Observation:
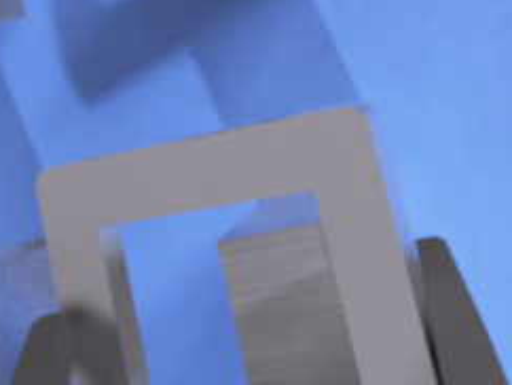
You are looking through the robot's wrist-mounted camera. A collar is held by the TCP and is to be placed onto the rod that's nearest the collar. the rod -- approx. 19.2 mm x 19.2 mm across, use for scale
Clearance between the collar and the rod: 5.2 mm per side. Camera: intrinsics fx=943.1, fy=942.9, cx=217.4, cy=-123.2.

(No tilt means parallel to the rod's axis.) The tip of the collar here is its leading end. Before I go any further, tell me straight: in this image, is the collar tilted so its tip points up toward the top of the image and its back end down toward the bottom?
Yes
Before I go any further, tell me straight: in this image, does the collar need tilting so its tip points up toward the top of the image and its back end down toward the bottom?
No
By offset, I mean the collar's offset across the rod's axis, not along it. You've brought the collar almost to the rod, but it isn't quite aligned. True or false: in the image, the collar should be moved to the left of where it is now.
False
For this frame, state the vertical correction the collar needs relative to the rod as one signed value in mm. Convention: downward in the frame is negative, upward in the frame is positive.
+1.0 mm
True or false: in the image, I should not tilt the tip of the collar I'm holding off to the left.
False
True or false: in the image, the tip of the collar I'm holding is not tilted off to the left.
True
